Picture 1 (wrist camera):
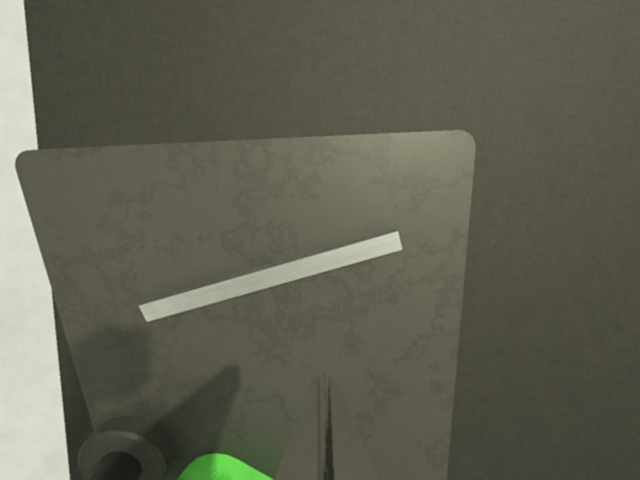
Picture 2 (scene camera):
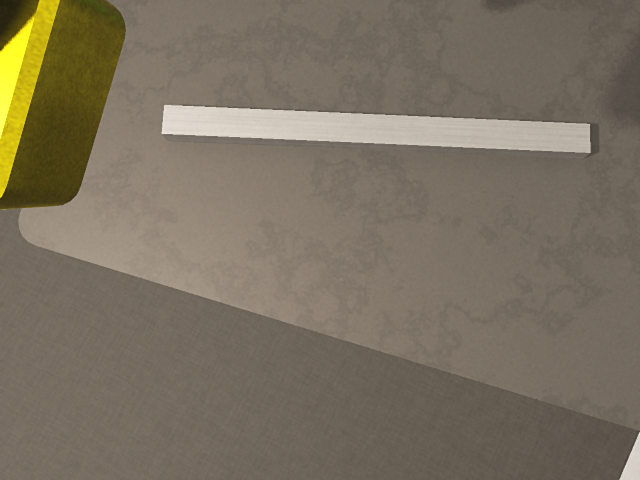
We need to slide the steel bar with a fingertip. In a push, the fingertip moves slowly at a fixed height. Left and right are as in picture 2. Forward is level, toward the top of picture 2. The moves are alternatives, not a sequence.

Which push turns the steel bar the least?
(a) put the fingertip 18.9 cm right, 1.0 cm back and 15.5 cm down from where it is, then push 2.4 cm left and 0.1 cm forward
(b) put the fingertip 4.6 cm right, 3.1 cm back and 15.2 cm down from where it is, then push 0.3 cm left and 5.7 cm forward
(a)

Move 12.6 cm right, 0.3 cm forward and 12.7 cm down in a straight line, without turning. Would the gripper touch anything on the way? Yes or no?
No

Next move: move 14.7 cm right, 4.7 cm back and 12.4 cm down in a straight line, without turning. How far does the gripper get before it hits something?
All the way

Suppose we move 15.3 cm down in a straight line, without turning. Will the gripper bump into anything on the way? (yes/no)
yes
